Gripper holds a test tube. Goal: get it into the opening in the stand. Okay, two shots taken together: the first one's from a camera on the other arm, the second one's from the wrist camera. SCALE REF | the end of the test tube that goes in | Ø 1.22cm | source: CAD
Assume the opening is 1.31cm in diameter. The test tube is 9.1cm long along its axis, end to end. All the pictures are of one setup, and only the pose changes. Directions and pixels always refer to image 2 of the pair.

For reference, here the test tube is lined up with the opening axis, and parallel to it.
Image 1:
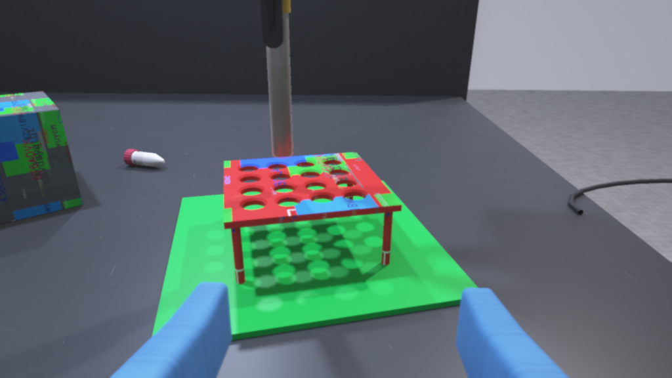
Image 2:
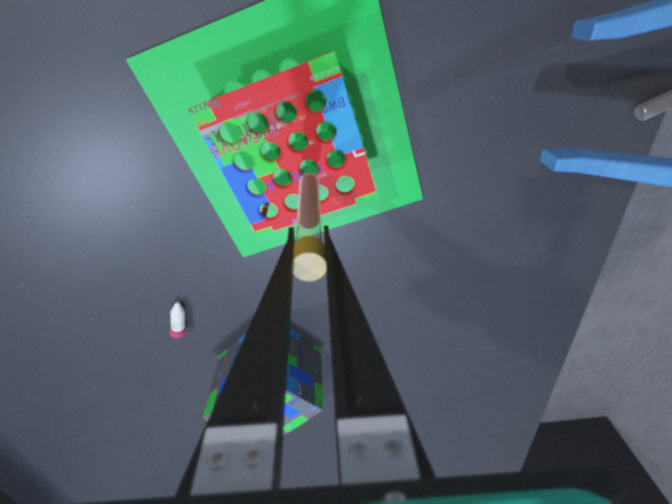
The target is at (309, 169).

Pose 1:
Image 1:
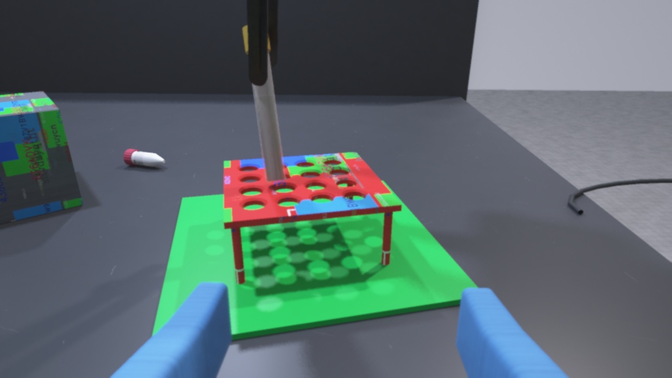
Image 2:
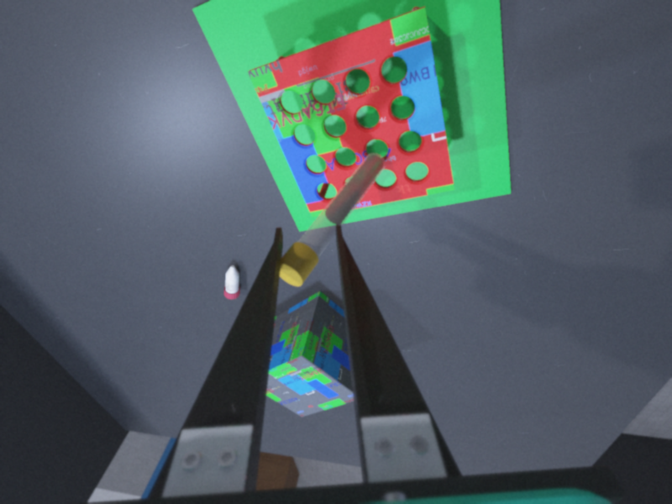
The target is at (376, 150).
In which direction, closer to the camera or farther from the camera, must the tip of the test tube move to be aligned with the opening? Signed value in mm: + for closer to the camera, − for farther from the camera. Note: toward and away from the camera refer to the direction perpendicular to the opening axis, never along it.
5
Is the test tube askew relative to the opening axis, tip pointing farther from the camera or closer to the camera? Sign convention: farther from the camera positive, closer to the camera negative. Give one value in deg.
-12.5
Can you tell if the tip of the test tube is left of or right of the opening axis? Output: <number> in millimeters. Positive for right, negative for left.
1
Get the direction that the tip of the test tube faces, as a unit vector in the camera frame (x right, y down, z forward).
[0.49, -0.69, 0.54]

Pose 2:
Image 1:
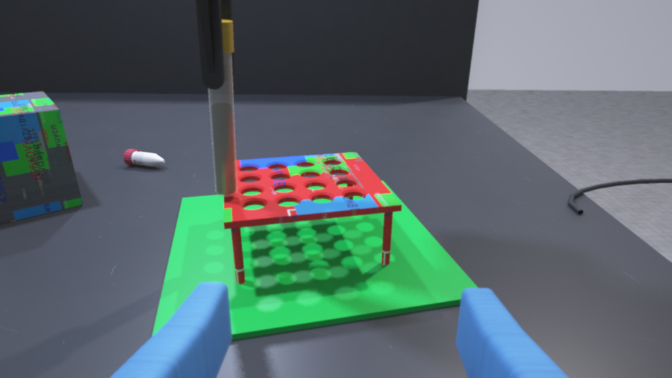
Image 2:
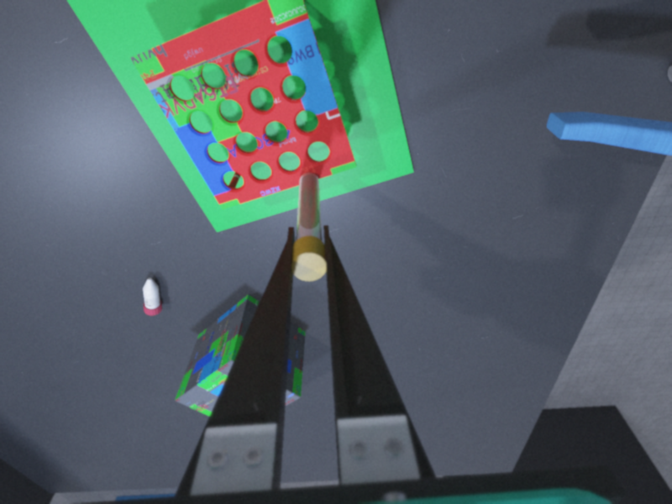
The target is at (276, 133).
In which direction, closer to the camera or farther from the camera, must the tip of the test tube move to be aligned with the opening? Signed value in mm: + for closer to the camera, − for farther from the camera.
24
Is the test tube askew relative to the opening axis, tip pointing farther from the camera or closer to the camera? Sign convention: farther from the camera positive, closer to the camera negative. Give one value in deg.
4.0
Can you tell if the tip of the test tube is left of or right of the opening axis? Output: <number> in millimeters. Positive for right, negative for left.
25
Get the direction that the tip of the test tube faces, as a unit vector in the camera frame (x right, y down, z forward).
[-0.06, -0.56, 0.83]
